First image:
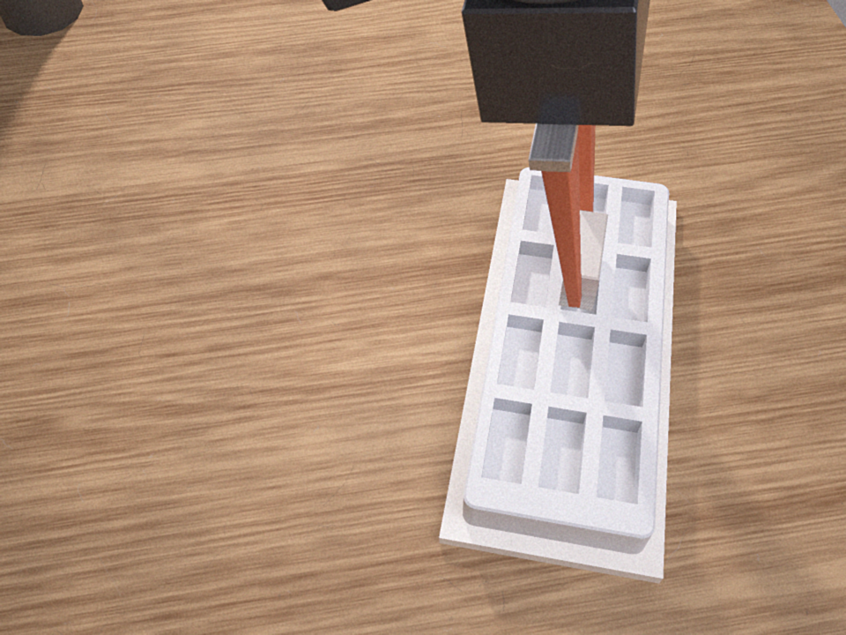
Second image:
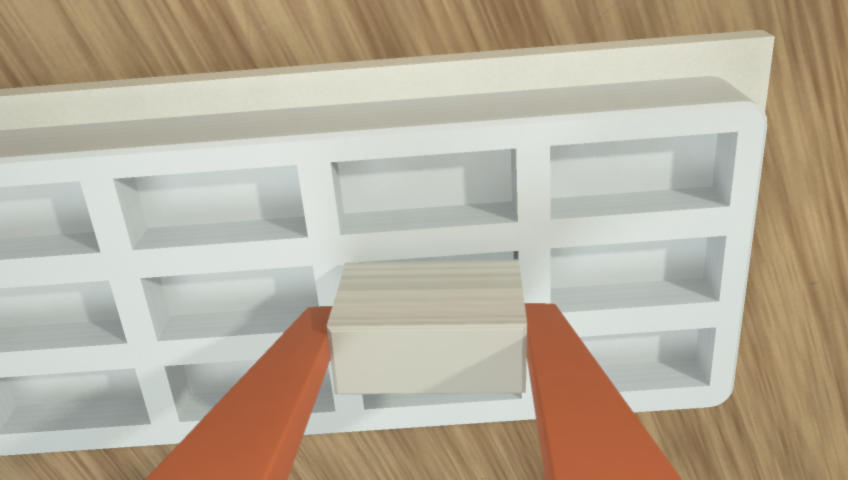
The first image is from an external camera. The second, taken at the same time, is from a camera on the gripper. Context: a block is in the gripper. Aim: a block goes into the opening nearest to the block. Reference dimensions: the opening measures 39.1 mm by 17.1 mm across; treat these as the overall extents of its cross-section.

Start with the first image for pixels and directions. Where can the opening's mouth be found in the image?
(581,279)
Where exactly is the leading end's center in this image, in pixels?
(580,276)
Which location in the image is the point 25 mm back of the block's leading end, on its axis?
(585,246)
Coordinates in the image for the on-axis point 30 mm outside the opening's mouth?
(590,241)
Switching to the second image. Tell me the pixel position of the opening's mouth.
(433,290)
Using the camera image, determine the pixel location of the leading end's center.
(433,290)
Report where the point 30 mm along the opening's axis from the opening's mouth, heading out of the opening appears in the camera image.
(437,368)
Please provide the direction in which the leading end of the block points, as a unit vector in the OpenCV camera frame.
[0.05, -0.44, 0.90]
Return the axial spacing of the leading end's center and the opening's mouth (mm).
2.6 mm
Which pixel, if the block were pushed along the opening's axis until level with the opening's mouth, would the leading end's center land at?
(432,285)
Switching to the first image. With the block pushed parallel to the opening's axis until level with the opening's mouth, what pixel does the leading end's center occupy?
(579,279)
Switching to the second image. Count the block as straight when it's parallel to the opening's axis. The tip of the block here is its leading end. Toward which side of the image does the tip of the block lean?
Right
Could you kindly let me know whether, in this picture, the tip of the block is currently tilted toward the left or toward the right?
The tip is tilted toward the right.
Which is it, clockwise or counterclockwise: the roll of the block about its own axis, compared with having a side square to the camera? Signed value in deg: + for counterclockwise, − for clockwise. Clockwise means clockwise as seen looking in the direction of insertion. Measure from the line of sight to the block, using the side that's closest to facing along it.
+6
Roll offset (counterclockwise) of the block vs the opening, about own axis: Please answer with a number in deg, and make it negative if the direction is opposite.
-2
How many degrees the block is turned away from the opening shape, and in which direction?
2° clockwise
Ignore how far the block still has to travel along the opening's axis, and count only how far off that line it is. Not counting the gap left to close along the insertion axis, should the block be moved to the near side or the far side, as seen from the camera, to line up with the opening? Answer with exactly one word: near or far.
far
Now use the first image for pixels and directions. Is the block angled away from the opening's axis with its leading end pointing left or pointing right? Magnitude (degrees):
right, 1 degree
